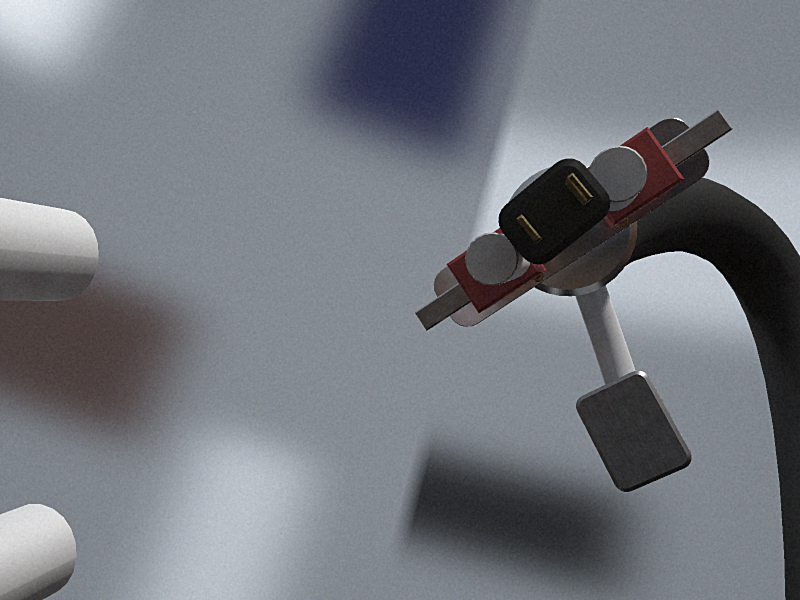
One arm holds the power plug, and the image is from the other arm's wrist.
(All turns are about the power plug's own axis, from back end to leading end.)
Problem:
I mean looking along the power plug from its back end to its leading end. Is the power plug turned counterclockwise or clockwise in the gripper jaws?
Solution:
Clockwise
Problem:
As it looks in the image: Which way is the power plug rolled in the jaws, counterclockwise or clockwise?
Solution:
Counterclockwise
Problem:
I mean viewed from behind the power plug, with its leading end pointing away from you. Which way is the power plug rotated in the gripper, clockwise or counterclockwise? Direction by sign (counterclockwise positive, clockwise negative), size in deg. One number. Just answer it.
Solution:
-5.4
